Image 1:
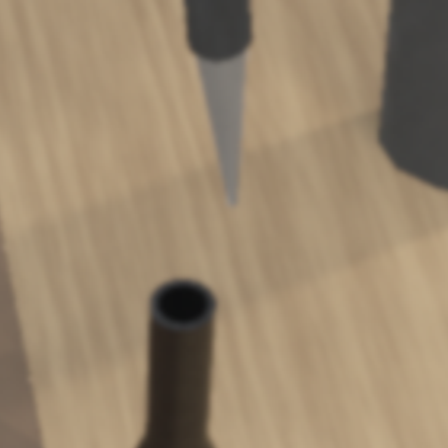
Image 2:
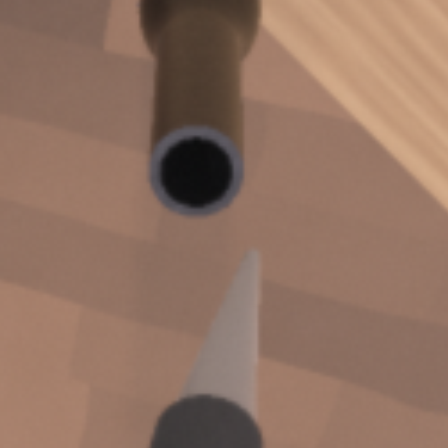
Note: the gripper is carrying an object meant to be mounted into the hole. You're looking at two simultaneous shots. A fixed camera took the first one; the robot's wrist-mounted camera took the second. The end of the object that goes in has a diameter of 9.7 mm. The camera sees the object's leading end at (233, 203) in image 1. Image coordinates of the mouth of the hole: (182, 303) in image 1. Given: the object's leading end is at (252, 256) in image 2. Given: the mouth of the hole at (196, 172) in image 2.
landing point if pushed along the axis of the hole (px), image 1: (226, 310)
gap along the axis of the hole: 31 mm
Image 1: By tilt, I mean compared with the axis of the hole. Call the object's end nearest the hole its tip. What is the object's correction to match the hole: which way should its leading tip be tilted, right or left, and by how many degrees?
Left, 5.9 degrees
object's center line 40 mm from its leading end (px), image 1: (219, 36)
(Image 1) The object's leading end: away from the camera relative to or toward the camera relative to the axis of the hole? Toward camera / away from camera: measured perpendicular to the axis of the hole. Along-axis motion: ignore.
toward
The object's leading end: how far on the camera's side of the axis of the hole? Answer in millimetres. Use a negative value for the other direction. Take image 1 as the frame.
+1
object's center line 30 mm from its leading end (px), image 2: (219, 393)
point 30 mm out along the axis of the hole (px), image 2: (193, 285)
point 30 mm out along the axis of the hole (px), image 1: (187, 199)
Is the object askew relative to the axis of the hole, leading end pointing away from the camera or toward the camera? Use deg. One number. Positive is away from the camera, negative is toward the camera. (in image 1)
-4.7
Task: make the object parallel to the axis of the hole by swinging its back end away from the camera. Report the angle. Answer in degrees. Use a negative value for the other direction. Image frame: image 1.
-4.7
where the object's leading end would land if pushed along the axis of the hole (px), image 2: (249, 142)
